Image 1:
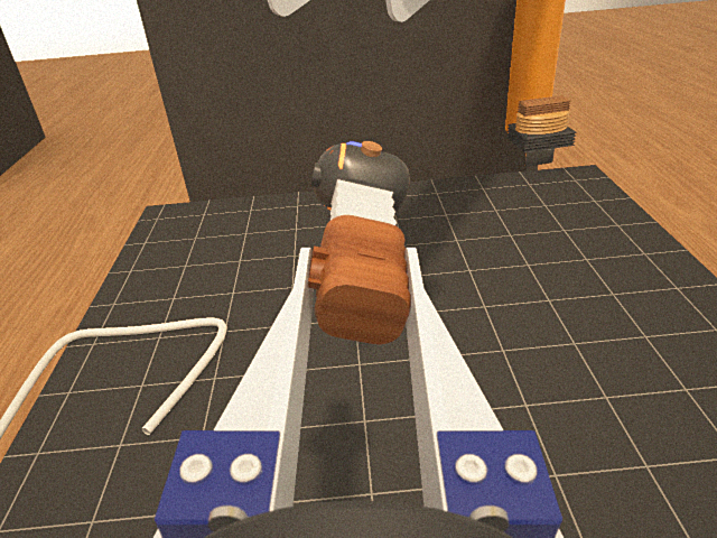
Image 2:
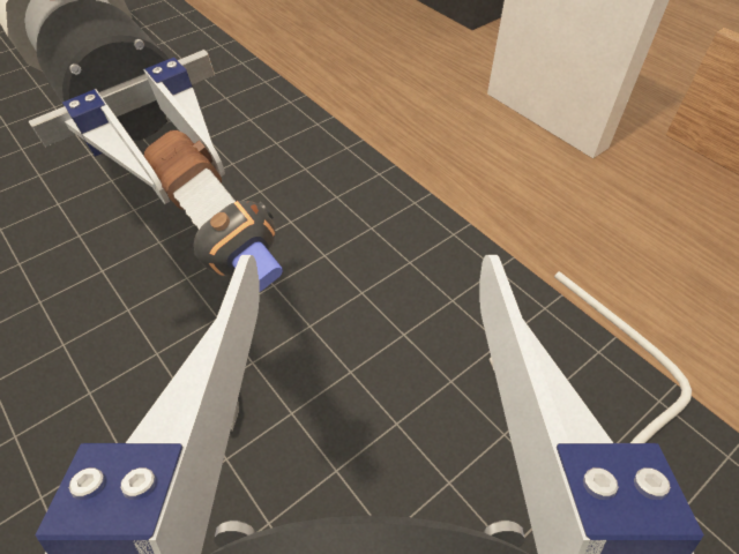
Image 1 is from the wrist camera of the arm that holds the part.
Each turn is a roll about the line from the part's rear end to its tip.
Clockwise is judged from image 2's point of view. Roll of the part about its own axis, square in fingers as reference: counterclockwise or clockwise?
Counterclockwise
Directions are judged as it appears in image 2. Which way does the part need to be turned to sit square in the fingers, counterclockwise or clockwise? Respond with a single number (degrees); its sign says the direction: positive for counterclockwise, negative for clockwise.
-14
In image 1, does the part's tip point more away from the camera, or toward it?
Away
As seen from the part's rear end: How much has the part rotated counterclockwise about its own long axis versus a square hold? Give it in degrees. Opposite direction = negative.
-14
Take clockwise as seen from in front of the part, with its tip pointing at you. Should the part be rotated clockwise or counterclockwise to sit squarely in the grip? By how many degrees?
14° clockwise
